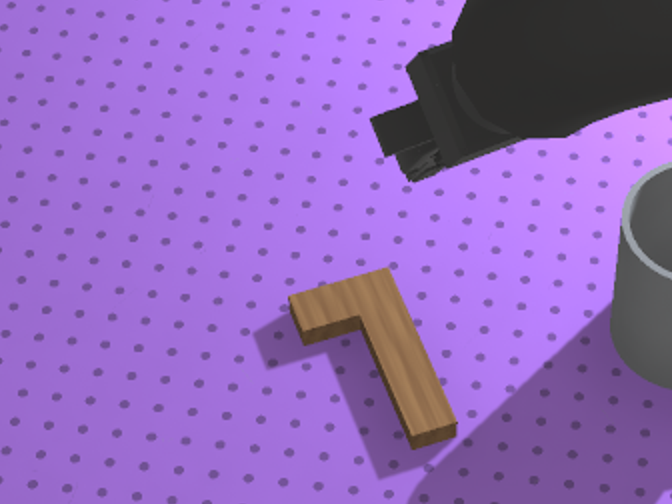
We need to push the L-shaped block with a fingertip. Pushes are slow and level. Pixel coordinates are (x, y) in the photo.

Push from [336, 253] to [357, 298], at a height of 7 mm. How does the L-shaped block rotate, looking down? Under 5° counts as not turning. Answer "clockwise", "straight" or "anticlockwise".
straight
